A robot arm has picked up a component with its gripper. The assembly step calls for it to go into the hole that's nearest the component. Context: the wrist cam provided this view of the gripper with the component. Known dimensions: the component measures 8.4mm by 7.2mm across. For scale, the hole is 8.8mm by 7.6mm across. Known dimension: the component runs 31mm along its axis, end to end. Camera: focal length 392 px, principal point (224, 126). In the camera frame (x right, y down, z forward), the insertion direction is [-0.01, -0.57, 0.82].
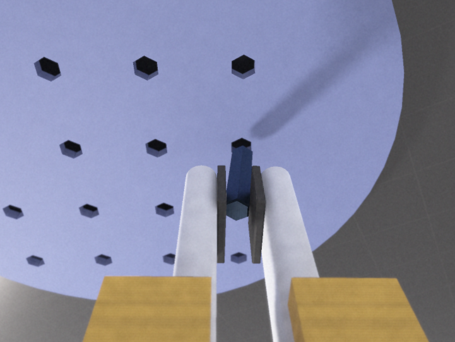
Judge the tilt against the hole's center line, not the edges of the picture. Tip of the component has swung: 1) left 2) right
2
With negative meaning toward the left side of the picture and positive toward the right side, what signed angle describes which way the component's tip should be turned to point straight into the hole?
-5.6°
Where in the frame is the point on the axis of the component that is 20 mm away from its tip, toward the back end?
(238, 188)
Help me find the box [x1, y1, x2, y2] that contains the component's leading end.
[233, 146, 251, 162]
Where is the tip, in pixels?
(242, 154)
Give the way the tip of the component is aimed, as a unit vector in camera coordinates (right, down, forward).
[0.10, -0.46, 0.88]
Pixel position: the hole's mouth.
(241, 147)
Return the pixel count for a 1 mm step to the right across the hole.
2.7
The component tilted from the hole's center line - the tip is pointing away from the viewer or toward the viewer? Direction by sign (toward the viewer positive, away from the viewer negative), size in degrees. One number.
-7.7
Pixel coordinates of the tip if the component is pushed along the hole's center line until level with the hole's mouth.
(241, 147)
